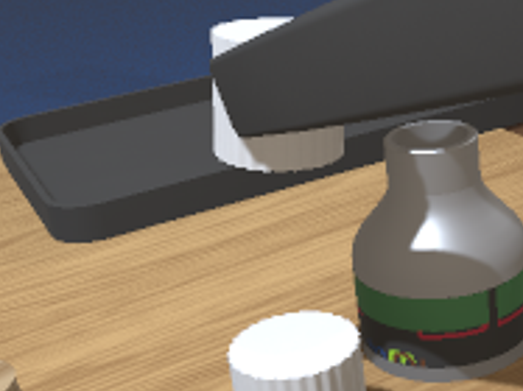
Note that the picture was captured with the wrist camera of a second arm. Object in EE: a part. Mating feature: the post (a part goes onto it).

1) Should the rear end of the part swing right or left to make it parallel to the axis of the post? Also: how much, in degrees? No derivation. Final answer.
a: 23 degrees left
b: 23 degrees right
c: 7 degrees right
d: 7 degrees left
d
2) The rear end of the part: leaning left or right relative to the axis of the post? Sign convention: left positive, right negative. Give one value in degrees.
-7
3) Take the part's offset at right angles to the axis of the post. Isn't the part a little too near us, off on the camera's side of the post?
Yes
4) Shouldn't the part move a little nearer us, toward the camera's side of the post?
No
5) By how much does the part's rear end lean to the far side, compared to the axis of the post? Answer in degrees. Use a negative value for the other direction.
2
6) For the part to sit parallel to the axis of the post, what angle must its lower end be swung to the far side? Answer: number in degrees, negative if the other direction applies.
2
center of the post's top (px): (430, 135)
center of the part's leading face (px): (279, 150)
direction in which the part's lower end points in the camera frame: [-0.04, 0.95, 0.31]
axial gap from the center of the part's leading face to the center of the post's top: 7.8 mm
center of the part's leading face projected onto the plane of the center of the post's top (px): (284, 183)
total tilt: 7 degrees
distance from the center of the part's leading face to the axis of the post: 40.6 mm
